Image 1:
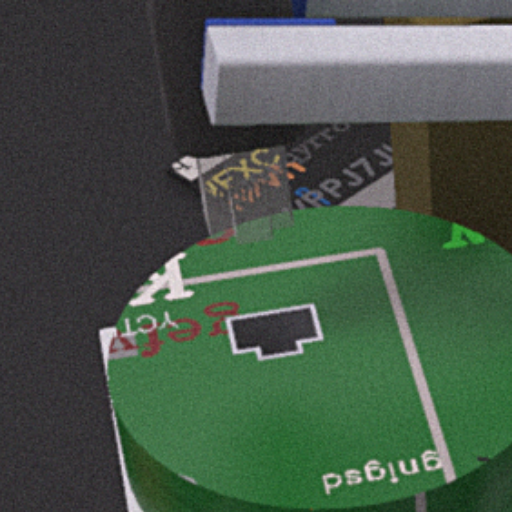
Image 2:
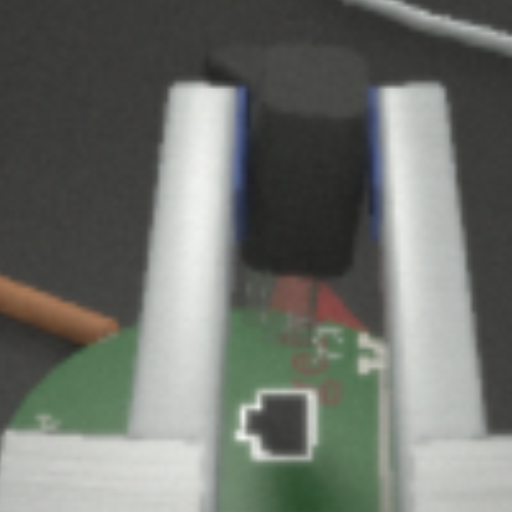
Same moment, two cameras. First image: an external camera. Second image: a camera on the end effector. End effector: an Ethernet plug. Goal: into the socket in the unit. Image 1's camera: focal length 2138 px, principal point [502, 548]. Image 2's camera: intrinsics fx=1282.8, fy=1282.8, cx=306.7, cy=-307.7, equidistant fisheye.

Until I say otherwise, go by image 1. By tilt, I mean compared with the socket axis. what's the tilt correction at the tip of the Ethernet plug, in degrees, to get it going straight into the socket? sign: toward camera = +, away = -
-5°

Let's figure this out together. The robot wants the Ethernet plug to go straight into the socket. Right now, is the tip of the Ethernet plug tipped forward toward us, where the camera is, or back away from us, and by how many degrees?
Forward toward us, 5 degrees.

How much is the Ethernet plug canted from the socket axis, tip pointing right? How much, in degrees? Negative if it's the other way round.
+1

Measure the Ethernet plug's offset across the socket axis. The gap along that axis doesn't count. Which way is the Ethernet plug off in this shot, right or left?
It's off to the left.

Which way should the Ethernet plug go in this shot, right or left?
It should go right.
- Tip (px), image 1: [249, 222]
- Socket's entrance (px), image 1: [274, 328]
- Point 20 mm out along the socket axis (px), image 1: [260, 219]
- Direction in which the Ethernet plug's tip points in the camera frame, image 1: [0.04, 0.75, 0.66]
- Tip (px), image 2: [285, 319]
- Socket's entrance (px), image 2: [284, 424]
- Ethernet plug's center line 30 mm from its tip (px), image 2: [307, 141]
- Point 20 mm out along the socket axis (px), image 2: [284, 326]
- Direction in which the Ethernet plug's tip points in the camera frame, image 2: [-0.10, 0.96, 0.26]
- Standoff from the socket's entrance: 19.8 mm
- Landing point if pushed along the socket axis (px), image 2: [286, 416]
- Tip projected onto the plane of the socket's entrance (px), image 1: [263, 330]

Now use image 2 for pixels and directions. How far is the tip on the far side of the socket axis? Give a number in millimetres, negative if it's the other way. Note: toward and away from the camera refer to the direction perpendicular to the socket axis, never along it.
+1.6

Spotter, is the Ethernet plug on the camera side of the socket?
No
